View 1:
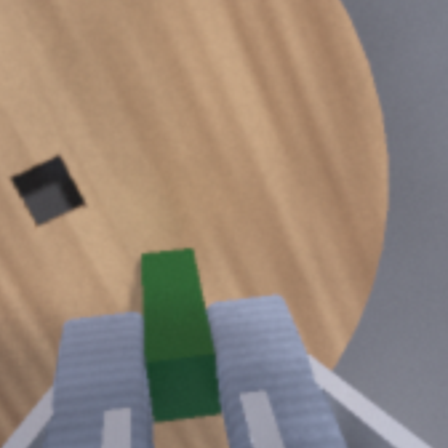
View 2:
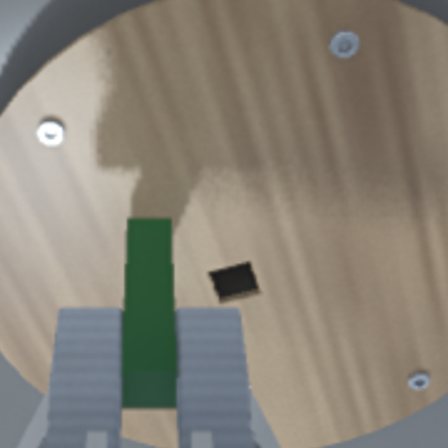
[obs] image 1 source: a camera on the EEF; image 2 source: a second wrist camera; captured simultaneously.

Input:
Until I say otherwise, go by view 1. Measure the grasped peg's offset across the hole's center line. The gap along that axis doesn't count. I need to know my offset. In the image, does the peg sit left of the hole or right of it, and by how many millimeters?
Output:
Right of it, 17.1 mm

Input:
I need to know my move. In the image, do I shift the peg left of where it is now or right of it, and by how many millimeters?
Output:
Left of it, 17.1 mm

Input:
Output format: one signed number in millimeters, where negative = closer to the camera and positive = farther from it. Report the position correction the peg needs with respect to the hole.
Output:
-9.7

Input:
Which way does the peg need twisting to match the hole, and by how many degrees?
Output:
Counterclockwise, 18.8°

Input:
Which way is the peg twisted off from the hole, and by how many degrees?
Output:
Clockwise, 18.8°

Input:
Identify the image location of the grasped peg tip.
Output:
(170, 275)

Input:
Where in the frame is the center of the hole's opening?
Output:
(48, 192)

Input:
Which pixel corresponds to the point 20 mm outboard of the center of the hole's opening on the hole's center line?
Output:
(34, 237)

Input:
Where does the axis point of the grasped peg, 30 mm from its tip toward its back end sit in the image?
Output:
(181, 371)

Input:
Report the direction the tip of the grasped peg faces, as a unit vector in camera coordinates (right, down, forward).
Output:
[-0.12, -0.44, 0.89]

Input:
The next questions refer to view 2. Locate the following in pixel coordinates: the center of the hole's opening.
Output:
(234, 283)

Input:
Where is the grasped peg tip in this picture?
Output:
(149, 236)

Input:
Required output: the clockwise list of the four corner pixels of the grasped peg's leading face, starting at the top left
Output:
(126, 218), (171, 218), (171, 253), (127, 253)

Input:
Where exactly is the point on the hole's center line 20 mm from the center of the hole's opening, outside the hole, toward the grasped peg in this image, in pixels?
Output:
(244, 365)

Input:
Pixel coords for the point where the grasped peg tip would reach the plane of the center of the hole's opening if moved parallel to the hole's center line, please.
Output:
(149, 224)

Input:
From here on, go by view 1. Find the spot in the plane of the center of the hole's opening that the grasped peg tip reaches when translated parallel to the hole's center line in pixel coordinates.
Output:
(169, 267)
